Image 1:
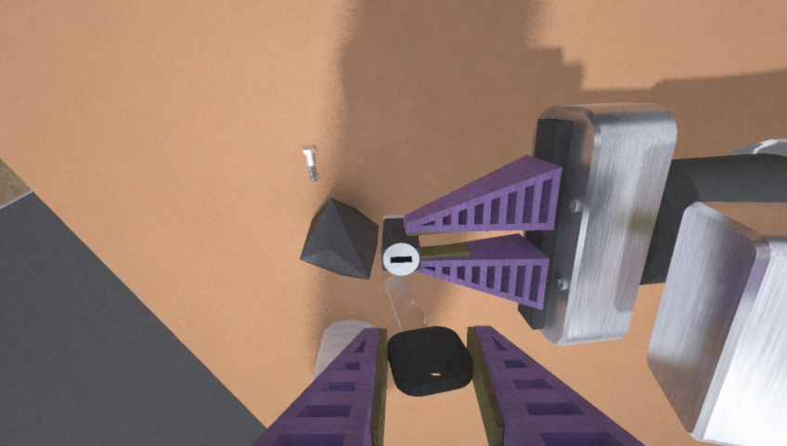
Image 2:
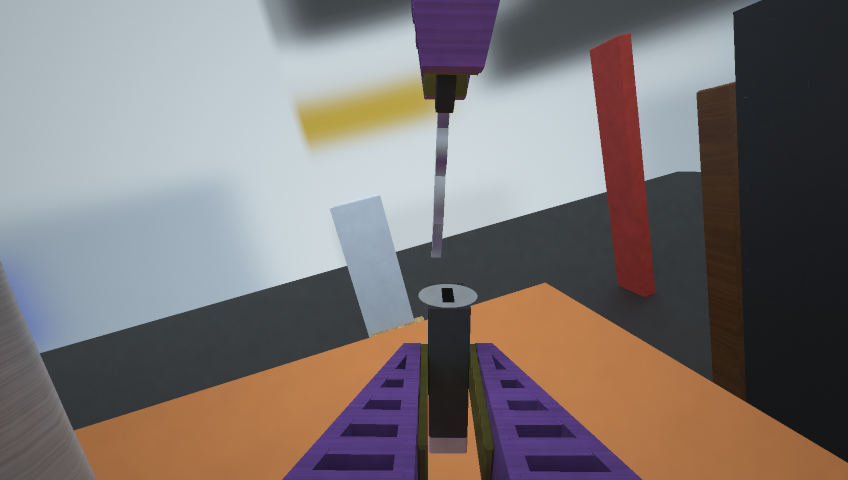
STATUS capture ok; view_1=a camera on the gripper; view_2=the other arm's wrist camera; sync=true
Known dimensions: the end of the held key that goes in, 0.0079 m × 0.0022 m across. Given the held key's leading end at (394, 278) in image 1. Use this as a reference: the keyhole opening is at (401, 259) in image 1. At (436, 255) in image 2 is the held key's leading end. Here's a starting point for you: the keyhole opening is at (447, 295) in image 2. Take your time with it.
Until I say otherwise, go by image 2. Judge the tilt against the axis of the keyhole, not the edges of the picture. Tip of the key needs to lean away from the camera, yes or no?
No
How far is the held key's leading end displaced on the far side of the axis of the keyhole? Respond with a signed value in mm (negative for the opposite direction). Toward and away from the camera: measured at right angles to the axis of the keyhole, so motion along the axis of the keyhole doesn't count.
2.7
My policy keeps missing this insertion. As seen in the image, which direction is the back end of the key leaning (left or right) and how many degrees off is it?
Right, 3 degrees
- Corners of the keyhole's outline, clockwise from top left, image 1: (390, 256), (412, 255), (412, 262), (390, 263)
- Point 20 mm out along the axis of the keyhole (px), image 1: (402, 287)
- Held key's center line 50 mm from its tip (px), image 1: (439, 382)
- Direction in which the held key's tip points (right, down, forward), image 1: [-0.20, -0.31, 0.93]
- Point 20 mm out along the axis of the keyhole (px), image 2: (448, 211)
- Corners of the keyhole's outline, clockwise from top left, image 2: (441, 288), (452, 288), (454, 302), (442, 302)
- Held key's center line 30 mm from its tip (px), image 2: (442, 124)
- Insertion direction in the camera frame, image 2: [0.01, 0.97, 0.25]
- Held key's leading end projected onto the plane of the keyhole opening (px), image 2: (436, 290)
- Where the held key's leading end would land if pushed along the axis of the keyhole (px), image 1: (394, 266)
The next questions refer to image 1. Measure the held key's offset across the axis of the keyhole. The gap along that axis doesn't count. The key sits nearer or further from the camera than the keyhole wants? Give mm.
Further, 2.7 mm.
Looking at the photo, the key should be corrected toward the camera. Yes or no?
Yes
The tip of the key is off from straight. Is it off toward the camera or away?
away
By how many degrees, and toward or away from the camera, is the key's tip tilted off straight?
3 degrees, away from the camera.
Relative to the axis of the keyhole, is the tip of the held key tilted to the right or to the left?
Left
